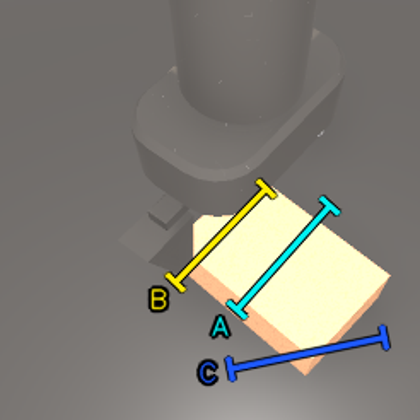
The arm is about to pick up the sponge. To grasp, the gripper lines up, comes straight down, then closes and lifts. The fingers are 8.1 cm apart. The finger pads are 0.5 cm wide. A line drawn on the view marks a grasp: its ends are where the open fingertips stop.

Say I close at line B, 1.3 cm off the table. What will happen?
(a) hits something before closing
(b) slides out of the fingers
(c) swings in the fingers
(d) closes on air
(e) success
e
